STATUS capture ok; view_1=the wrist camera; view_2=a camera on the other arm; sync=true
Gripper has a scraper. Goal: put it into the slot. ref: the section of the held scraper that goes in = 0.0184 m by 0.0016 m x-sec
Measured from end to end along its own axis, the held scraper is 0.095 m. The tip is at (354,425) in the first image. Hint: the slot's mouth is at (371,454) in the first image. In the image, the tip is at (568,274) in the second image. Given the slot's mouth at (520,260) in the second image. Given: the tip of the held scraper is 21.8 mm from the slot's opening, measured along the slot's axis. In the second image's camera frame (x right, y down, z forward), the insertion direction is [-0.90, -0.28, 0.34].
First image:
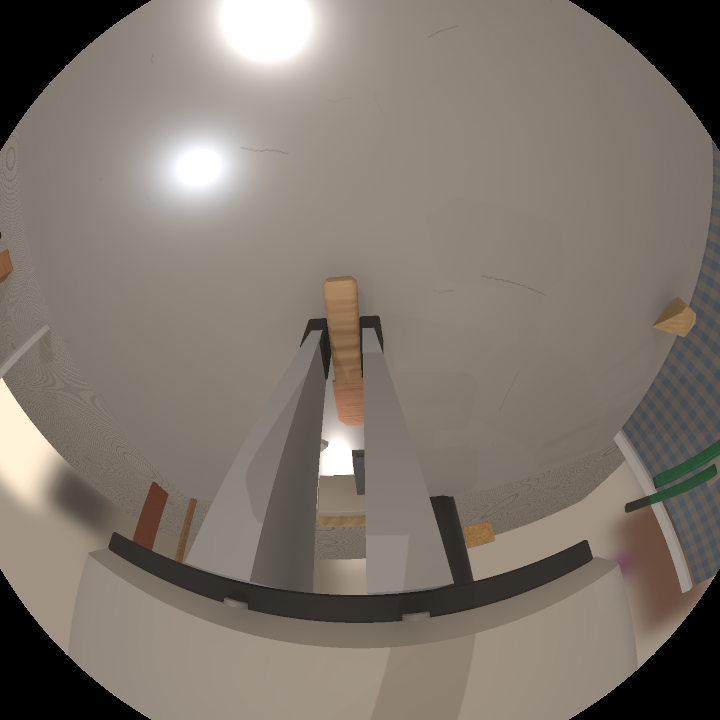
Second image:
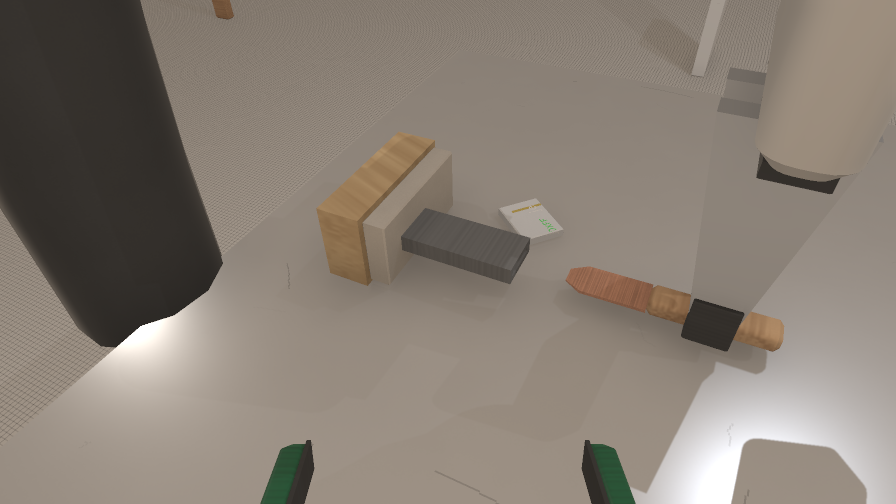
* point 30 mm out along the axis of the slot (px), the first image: (370,427)
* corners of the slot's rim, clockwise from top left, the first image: (356,453), (385,451), (386,455), (356,457)
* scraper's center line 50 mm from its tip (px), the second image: (673,305)
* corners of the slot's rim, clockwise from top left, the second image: (528,245), (527,250), (512,276), (512,271)
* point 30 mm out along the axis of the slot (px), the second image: (581,278)
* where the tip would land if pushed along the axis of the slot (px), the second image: (526,262)
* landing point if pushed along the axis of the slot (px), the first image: (356,444)

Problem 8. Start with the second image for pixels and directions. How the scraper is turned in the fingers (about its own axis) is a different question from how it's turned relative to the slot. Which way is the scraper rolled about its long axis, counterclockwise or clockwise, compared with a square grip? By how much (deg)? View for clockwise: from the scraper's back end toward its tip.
counterclockwise, 2 degrees

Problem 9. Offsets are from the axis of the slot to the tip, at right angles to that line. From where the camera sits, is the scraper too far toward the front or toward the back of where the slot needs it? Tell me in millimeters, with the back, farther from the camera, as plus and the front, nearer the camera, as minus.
+13.5 mm

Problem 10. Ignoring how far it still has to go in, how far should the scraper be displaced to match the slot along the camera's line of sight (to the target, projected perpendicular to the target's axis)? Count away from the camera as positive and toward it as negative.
-13.5 mm
